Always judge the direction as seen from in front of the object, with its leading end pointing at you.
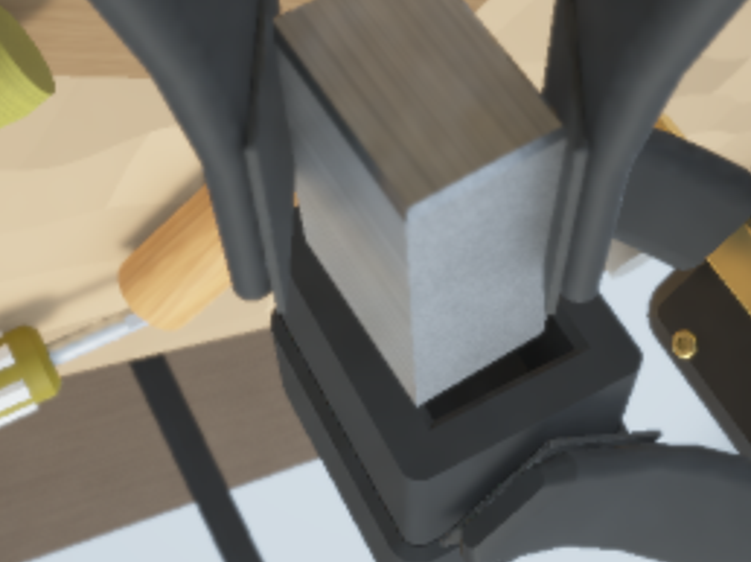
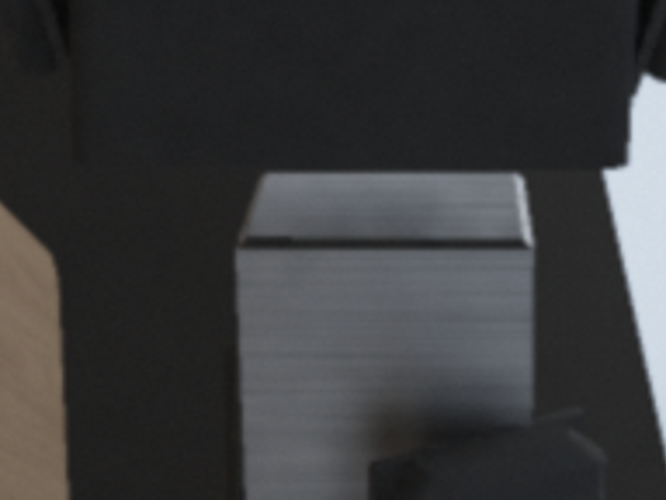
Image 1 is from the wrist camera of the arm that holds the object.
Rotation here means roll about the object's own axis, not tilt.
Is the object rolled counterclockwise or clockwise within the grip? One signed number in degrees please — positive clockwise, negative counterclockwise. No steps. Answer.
32
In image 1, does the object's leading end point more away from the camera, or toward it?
Away
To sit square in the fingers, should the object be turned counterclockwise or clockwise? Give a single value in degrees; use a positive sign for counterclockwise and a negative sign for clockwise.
32
